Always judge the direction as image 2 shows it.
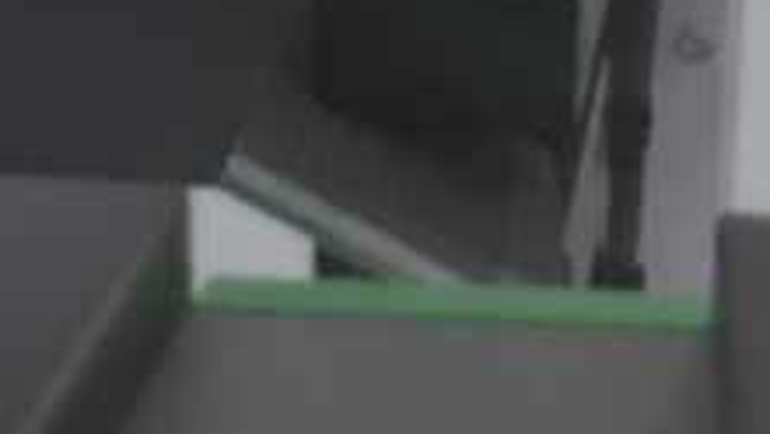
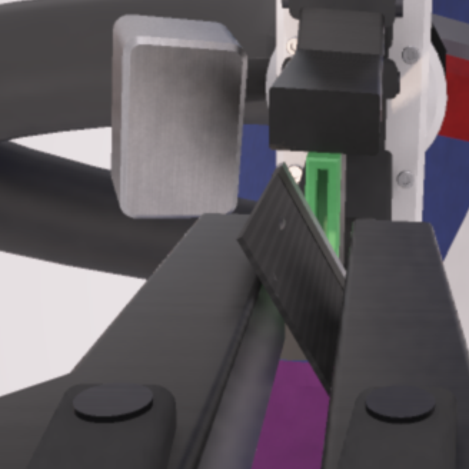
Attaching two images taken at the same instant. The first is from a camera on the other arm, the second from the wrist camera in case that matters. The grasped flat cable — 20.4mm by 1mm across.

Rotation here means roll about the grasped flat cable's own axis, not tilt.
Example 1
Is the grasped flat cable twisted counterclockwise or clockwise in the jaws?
Counterclockwise

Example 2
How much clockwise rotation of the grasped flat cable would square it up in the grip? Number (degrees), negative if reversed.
29
